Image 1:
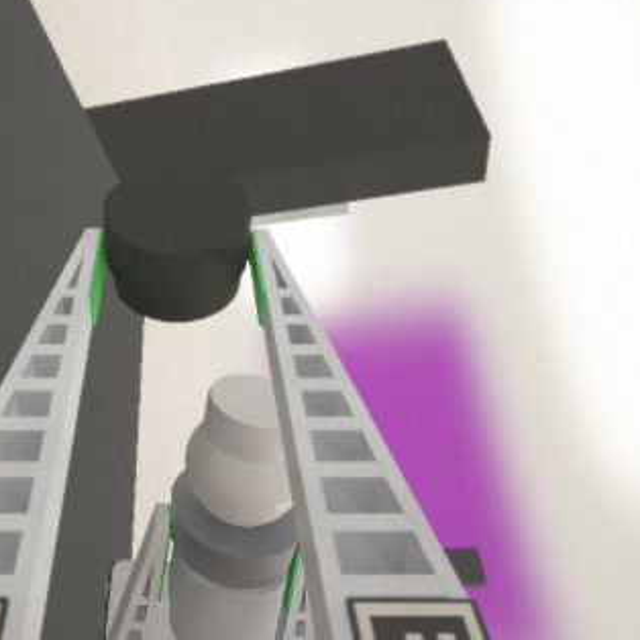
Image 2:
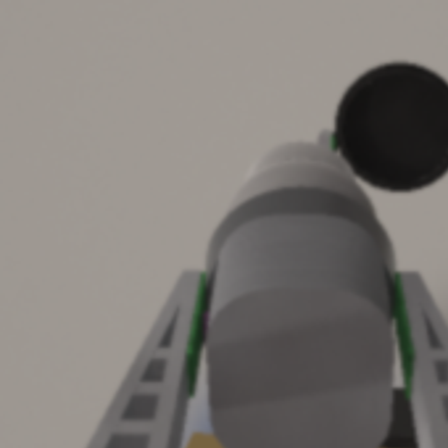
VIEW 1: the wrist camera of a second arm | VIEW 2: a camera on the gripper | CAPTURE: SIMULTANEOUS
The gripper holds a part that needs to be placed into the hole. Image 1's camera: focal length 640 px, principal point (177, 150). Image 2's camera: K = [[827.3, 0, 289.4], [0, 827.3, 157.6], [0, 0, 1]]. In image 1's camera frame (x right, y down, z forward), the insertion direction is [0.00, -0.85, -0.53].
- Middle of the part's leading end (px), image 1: (255, 398)
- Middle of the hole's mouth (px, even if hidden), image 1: (177, 276)
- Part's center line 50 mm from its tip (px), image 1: (228, 548)
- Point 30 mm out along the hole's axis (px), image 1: (177, 351)
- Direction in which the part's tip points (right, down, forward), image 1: [0.14, -0.97, -0.20]
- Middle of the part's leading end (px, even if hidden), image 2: (300, 190)
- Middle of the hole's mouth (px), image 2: (398, 129)
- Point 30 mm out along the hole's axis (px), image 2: (395, 138)
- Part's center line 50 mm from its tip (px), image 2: (300, 317)
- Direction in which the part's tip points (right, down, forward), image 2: [0.01, -0.44, 0.90]
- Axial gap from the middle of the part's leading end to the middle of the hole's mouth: 34.6 mm
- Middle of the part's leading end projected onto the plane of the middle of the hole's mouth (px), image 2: (317, 172)
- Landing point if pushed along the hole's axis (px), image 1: (264, 311)

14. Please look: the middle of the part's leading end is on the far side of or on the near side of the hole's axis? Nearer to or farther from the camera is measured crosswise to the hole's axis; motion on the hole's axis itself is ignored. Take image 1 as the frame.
Near side

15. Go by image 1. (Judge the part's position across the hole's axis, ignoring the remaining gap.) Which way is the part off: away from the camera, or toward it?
toward

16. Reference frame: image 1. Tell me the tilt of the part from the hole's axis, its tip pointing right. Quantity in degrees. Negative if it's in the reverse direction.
6

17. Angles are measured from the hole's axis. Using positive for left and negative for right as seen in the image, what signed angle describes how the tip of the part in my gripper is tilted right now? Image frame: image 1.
-6°

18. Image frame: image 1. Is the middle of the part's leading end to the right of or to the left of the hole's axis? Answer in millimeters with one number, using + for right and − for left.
23.3

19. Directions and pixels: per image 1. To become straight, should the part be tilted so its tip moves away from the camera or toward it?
It should be tilted so its tip moves toward the camera.

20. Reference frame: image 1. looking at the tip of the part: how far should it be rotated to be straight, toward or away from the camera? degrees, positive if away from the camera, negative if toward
-21°
